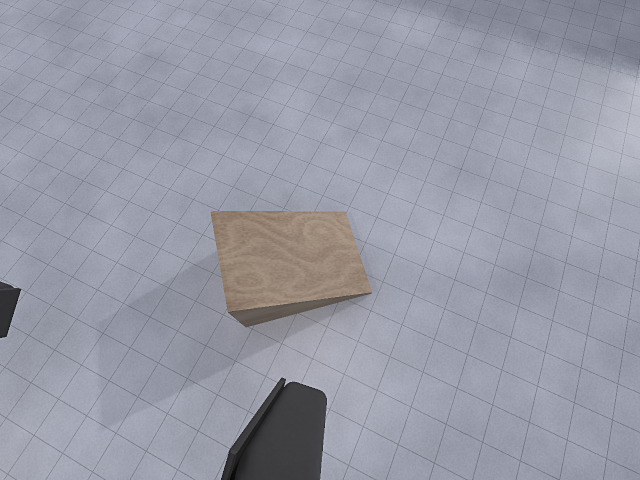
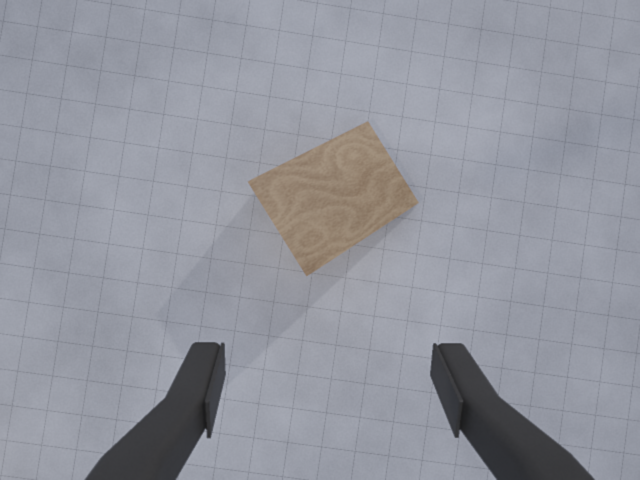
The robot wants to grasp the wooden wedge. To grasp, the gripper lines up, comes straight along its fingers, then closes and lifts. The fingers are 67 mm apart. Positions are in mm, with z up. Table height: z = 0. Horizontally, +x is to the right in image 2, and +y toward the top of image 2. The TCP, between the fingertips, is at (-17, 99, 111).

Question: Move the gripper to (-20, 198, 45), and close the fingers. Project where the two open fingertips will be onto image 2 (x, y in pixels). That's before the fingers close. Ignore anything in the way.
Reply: (240, 109) and (389, 112)

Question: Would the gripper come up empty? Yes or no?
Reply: Yes
